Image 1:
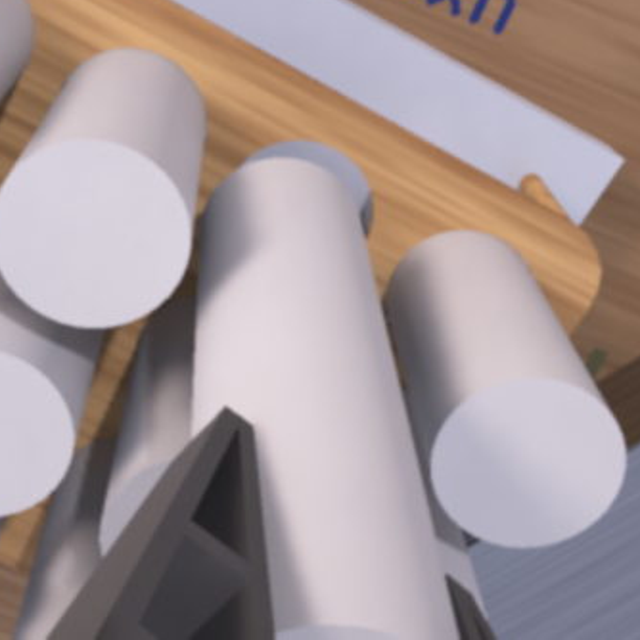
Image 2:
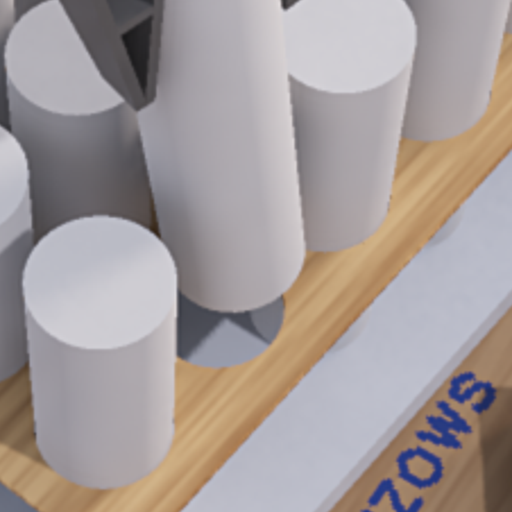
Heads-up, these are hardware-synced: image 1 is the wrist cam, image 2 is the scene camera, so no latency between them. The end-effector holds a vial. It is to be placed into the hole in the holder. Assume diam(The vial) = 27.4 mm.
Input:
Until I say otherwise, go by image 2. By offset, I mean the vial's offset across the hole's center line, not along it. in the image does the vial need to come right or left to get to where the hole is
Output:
left
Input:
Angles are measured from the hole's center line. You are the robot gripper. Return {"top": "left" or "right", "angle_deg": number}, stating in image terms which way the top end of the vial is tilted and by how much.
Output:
{"top": "left", "angle_deg": 6}
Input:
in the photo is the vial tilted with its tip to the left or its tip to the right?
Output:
right
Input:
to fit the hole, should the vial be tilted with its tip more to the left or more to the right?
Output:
left
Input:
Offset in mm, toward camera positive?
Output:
-3.4 mm
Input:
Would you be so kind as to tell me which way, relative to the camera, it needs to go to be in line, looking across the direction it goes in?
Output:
Toward the camera
